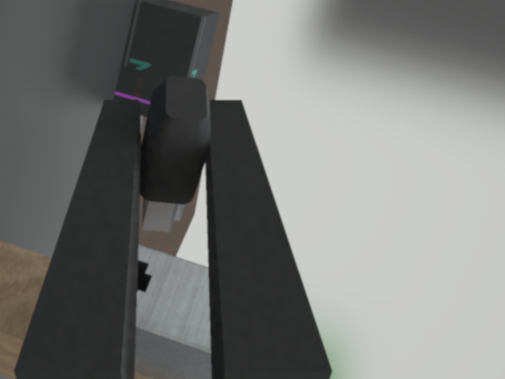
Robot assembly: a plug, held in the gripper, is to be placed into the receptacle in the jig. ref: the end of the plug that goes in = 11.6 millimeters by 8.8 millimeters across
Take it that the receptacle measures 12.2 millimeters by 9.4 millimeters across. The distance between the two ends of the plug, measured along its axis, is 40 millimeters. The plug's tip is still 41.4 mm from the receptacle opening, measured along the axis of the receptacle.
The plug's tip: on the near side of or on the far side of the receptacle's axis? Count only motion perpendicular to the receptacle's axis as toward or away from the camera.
Near side
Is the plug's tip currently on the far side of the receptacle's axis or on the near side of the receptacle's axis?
Near side
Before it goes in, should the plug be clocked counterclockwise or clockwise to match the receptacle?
clockwise
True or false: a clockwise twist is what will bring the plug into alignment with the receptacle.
True
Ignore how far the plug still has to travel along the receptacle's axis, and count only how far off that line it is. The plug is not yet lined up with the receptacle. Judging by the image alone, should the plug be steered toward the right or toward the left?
Toward the left
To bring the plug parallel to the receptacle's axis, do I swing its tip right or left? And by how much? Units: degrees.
Right, 7°
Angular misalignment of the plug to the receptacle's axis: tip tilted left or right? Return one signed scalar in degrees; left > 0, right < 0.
7
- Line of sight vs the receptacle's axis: 28°
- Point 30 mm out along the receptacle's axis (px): [128, 219]
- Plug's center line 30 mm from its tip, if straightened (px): [159, 128]
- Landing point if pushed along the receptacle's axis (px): [153, 292]
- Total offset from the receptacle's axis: 8 mm
